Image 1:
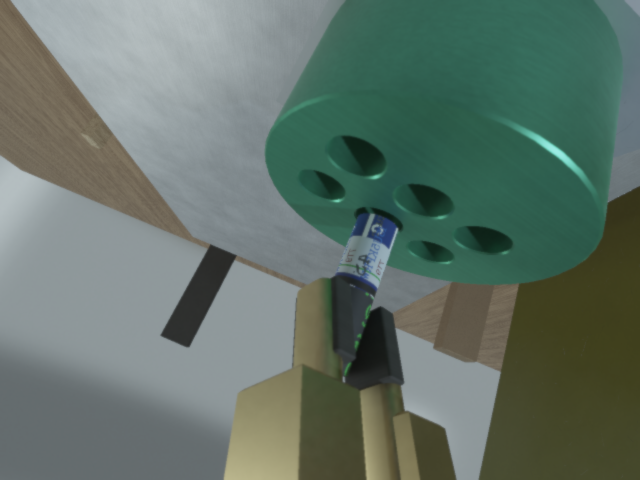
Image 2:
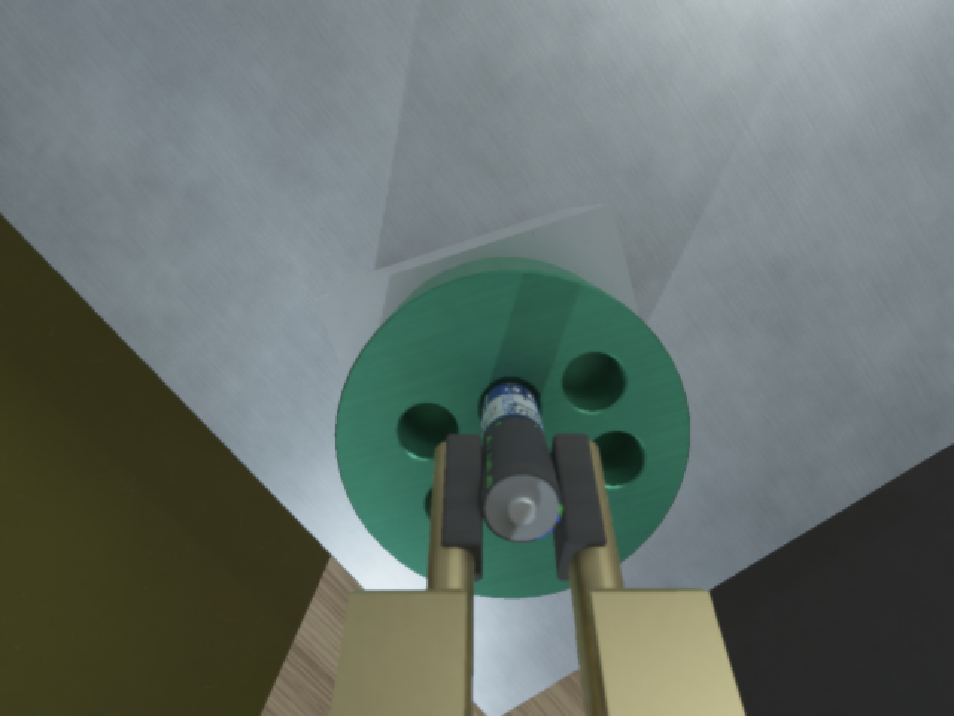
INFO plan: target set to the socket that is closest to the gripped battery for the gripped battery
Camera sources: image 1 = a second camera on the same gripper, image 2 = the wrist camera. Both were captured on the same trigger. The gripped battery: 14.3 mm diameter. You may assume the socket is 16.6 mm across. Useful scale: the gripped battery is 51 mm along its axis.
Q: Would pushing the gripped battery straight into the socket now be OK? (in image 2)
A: Yes. It's lined up and straight, so slide it straight in.
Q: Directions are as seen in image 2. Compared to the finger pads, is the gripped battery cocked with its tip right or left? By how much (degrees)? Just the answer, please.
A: 0 degrees
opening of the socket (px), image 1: (378, 221)
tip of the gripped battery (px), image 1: (377, 223)
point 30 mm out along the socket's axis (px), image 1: (347, 302)
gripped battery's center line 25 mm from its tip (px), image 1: (352, 290)
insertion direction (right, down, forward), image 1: [0.38, -0.86, 0.34]
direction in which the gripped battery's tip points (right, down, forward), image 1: [0.37, -0.87, 0.33]
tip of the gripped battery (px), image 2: (509, 408)
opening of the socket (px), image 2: (510, 407)
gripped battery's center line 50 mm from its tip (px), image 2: (522, 508)
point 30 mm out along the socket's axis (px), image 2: (517, 456)
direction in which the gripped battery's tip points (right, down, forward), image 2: [0.02, -0.26, 0.97]
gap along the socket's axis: 0.9 mm
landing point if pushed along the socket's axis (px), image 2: (509, 407)
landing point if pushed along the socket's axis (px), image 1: (378, 221)
